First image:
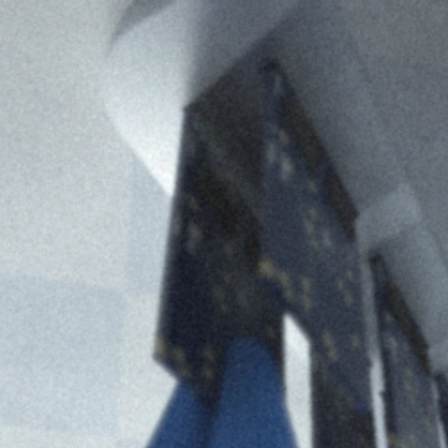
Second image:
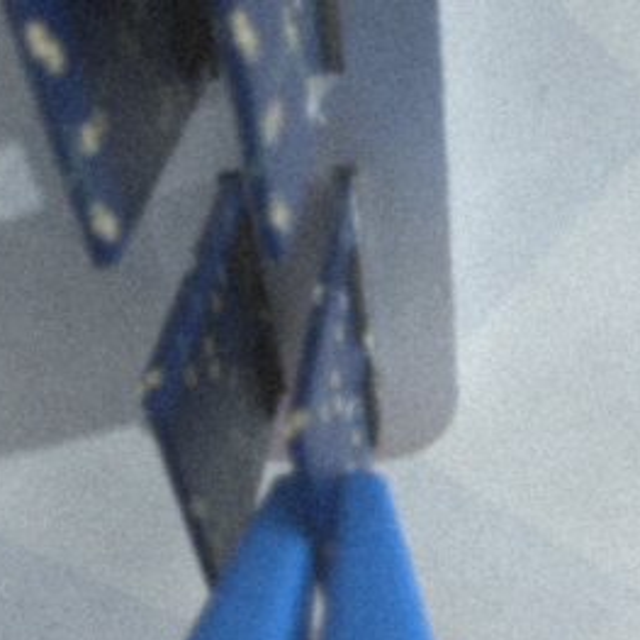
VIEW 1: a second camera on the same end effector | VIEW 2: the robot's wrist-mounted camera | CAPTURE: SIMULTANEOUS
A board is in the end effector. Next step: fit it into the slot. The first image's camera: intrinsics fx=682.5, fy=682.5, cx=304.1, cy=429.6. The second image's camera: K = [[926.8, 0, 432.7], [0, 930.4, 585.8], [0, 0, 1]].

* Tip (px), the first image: [238, 183]
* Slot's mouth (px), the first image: [242, 182]
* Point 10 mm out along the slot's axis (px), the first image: [240, 224]
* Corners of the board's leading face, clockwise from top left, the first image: [183, 110], [192, 106], [284, 242], [276, 246]
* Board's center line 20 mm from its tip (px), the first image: [234, 270]
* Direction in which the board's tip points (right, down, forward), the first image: [-0.02, -0.84, 0.54]
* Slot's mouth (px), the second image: [358, 289]
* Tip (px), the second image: [362, 291]
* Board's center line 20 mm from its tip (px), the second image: [347, 386]
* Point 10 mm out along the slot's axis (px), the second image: [352, 333]
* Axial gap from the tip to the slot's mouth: 0.2 mm
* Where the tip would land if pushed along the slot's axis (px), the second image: [362, 291]
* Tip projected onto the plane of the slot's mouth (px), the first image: [238, 182]
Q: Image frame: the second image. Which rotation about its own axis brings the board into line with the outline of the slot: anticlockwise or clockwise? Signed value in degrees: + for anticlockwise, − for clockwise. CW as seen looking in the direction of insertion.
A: 0
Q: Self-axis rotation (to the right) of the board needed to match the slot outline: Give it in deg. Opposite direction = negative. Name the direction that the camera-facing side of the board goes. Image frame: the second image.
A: 0
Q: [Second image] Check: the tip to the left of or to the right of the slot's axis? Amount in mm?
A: Right, 0.5 mm
